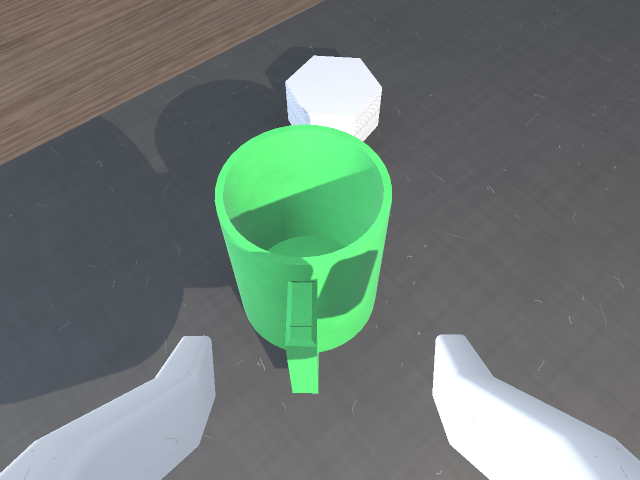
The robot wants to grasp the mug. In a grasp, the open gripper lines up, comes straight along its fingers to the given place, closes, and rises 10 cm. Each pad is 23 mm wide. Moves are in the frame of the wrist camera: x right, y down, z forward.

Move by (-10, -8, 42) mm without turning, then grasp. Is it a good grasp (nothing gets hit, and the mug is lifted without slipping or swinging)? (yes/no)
yes

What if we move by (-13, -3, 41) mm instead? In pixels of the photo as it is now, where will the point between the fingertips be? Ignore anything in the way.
(289, 336)

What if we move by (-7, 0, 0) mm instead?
(302, 368)

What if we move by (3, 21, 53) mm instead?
(329, 388)

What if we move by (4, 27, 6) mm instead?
(337, 447)

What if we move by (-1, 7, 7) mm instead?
(320, 383)

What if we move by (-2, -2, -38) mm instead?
(317, 397)

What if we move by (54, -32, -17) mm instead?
(513, 268)
